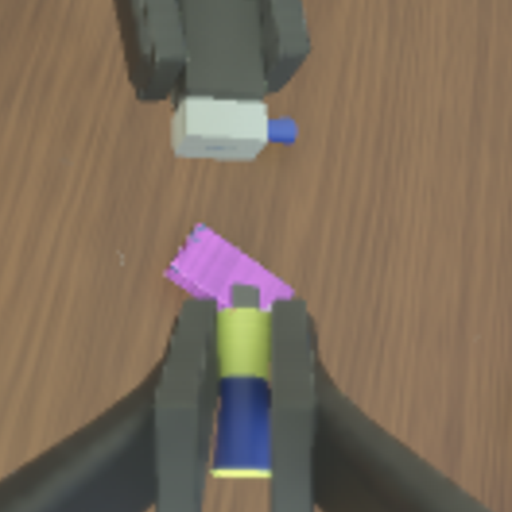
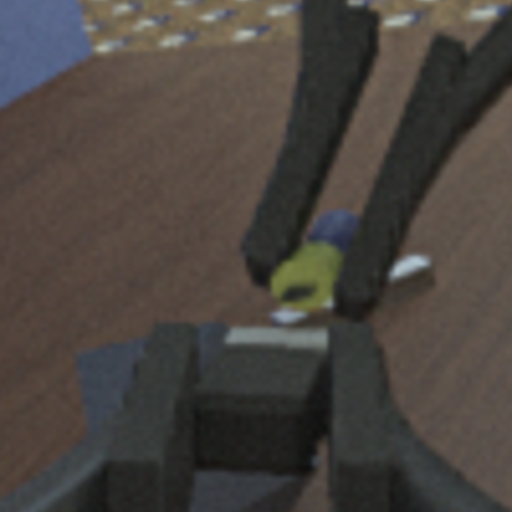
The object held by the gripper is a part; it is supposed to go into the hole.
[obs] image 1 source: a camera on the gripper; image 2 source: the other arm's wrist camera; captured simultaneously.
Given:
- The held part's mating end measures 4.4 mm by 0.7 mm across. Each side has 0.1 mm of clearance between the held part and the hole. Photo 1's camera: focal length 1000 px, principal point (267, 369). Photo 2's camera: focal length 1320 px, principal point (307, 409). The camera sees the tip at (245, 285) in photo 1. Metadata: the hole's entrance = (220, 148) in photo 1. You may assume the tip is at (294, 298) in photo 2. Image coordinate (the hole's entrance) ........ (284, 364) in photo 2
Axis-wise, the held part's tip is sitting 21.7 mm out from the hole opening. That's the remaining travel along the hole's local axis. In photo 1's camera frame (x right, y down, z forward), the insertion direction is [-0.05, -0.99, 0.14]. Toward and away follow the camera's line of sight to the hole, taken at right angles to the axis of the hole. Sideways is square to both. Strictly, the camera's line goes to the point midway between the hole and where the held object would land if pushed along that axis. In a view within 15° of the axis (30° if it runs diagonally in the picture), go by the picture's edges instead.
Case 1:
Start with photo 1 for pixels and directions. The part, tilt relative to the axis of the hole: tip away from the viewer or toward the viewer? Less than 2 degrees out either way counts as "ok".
away

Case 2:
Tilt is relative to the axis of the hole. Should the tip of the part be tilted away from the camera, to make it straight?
No

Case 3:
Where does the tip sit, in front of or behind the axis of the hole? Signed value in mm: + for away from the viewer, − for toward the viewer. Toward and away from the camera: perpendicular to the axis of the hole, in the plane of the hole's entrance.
-1.2

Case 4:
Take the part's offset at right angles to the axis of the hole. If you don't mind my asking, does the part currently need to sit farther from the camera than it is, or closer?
farther

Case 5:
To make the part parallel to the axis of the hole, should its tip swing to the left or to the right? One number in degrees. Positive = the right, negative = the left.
-4

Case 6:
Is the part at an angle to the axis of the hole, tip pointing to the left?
no

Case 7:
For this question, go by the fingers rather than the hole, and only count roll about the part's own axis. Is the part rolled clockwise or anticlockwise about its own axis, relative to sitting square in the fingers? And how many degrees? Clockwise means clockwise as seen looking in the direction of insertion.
Hard to tell from this view: somewhere between 32 degrees clockwise and 3 degrees anticlockwise. A closer look or another angle would help.

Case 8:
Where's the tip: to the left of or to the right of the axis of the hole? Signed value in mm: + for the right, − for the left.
2.7

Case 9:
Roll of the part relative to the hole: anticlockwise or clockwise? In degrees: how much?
Unclear from this view: probably between 35 degrees clockwise and 0 degrees. A closer look or another angle would help.
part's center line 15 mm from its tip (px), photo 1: (244, 384)
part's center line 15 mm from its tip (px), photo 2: (319, 262)
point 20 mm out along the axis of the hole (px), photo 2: (308, 317)
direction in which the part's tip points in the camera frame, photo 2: [-0.24, 0.42, -0.87]
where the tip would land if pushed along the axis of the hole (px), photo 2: (266, 348)
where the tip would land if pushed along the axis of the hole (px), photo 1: (238, 144)

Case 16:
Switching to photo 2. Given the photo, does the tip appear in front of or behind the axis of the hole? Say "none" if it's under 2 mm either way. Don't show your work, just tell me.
none
